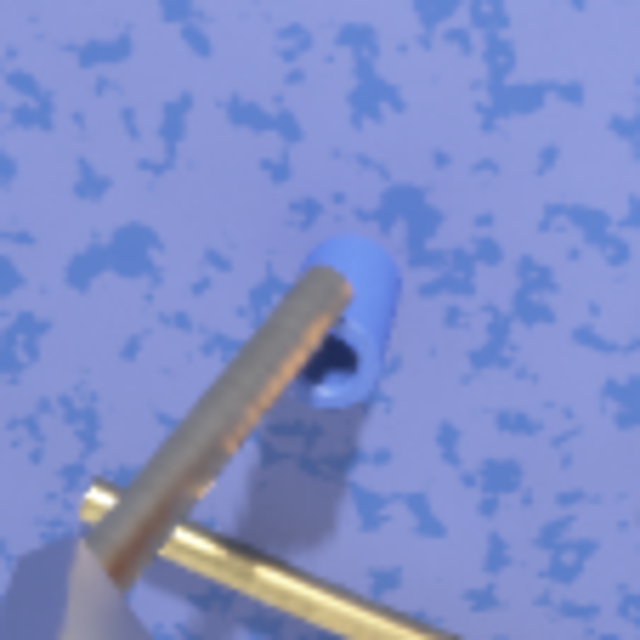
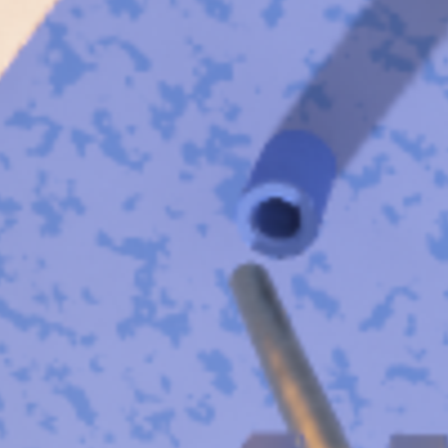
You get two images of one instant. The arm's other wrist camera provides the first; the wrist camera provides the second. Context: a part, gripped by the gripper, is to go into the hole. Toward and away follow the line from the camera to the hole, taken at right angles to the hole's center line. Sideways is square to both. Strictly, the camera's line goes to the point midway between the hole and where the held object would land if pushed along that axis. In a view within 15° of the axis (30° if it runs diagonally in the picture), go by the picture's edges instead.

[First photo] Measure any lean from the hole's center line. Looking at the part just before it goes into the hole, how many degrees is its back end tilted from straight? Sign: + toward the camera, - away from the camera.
-14°
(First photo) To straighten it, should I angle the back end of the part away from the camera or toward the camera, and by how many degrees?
Toward the camera, 14 degrees
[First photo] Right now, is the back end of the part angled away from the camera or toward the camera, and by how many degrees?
Away from the camera, 14 degrees
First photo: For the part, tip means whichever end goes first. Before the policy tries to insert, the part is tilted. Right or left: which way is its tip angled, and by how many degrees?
Right, 15 degrees
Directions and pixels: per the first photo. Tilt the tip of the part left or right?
Left
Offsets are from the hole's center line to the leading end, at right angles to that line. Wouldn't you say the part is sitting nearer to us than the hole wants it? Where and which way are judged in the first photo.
Yes
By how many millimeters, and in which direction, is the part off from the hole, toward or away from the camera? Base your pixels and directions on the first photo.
10.4 mm toward the camera
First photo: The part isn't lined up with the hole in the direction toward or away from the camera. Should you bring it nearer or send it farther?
Farther
